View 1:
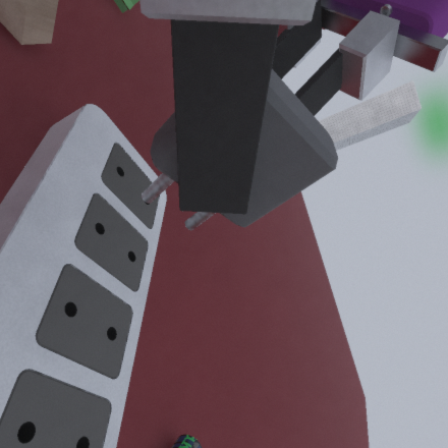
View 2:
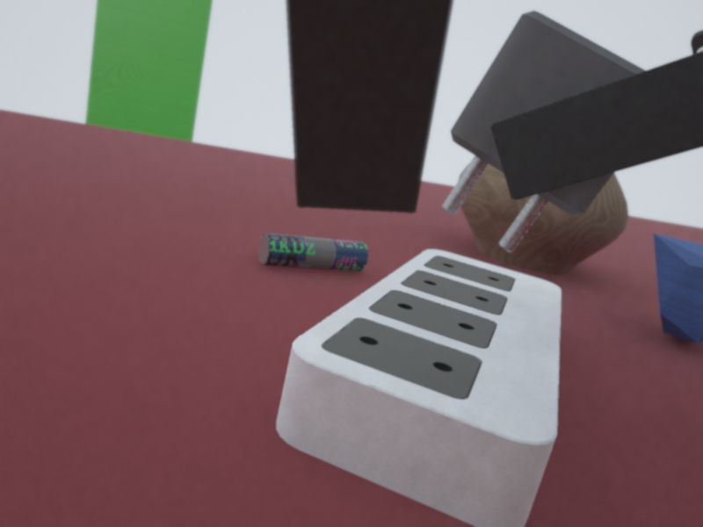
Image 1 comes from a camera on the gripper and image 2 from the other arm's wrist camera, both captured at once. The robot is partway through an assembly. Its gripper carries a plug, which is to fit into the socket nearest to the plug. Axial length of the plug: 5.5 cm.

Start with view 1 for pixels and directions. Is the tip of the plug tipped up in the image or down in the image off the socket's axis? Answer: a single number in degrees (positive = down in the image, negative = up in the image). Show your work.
Tip at [168, 212]
50 mm back along its center line: [281, 116]
If it were straight, that would be at [308, 159]
The difference has a component of 46.6 px up in the image
At about 3.67 px/mm, that's 46.6 / 3.67 = 12.7 mm
Its back end leans asin(12.7 / 50) = 15° that way, so its tip points down in the image
So: 15

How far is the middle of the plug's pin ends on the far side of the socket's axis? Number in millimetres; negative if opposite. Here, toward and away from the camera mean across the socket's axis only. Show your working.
View 1: tip at [168, 212], socket at [116, 243]
View 2: tip at [476, 229], socket at [435, 316]
Let g be the gap along the axis, d the offset away from view 1's camera, and s the offset downward in view 1
s ≈ -3.9 mm
In view 1 it looks 20.4 mm out along the axis: 0.78 g + 0.63 d + 0.01 s = 20.4
In view 2 it looks 26.7 mm out along the axis: 0.95 g - 0.22 d + 0.22 s = 26.7
Solving: g = 28.4 mm, d = -2.7 mm
So: -2.7

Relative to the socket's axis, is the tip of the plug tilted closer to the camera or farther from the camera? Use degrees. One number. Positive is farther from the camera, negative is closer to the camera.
11
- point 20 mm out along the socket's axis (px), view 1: [156, 228]
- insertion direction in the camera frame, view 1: [-0.87, 0.27, 0.42]
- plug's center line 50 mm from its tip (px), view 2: [587, 66]
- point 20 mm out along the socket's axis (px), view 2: [452, 252]
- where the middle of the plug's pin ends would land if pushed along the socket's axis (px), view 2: [450, 321]
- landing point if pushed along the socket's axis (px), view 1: [108, 235]
